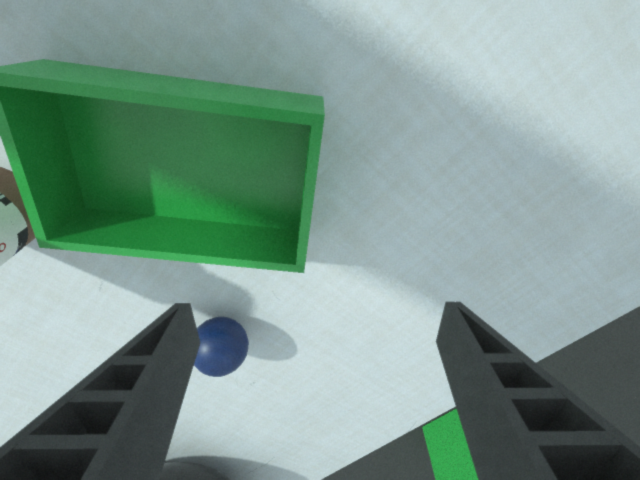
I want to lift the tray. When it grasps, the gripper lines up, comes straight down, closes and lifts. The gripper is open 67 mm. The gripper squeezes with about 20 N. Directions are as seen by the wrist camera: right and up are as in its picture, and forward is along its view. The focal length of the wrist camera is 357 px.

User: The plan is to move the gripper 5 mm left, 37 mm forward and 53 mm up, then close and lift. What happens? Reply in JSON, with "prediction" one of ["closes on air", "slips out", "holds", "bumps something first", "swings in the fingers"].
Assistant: {"prediction": "holds"}

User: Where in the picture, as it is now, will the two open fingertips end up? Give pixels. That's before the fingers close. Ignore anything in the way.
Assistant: [216, 159] and [394, 158]

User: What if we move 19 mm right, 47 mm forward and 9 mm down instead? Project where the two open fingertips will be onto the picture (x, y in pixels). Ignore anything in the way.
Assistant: [282, 318] and [447, 317]

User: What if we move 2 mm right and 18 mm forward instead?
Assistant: [221, 310] and [429, 309]
